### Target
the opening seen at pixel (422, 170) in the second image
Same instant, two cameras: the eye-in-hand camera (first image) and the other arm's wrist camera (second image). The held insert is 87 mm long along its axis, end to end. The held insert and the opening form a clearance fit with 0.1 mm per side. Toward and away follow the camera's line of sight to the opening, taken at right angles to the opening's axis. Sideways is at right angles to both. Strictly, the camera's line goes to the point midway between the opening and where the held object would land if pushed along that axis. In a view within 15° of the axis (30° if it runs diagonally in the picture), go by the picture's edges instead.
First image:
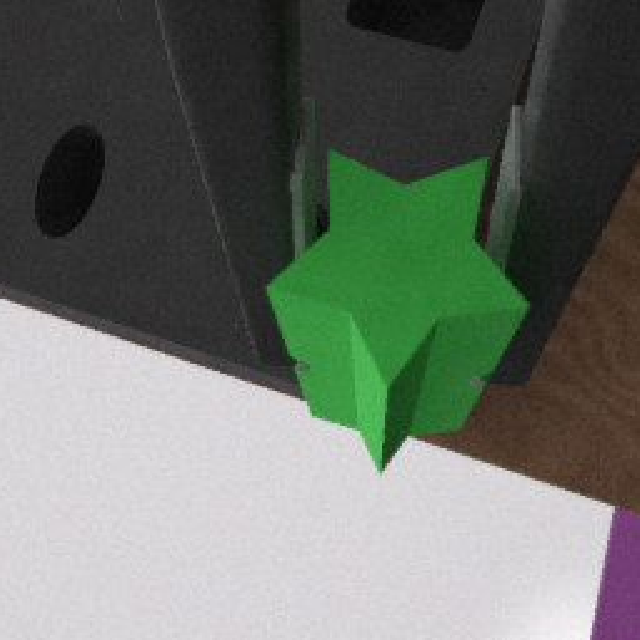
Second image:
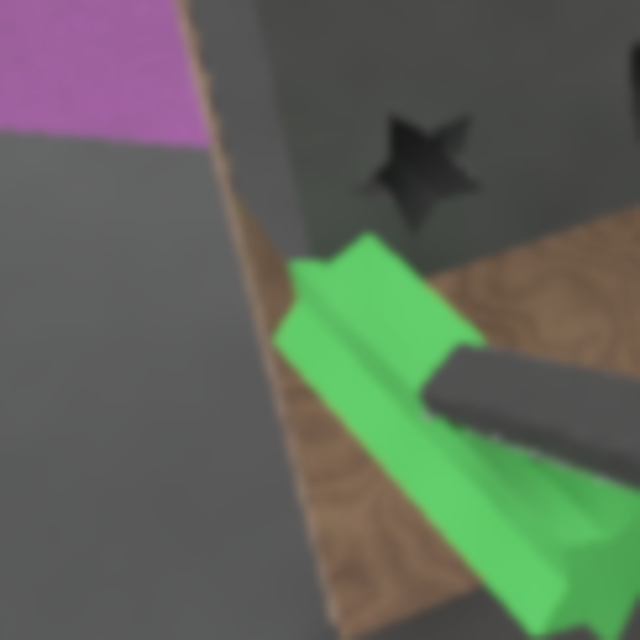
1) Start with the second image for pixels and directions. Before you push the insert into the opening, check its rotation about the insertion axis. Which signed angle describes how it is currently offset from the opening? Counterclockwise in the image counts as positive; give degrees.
+14°

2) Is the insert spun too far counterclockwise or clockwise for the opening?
Counterclockwise

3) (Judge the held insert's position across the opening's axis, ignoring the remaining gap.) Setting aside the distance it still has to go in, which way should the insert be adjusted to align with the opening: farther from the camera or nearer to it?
Nearer

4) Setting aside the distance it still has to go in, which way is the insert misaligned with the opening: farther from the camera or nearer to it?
Farther

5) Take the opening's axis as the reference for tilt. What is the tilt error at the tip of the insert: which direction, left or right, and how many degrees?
Left, 5°

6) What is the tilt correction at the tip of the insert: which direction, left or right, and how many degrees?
Right, 5°

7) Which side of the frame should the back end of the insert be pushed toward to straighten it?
Left

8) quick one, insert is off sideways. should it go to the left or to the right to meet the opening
to the right

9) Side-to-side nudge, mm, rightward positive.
26.4 mm

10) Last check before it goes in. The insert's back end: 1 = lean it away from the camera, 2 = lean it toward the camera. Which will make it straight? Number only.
2
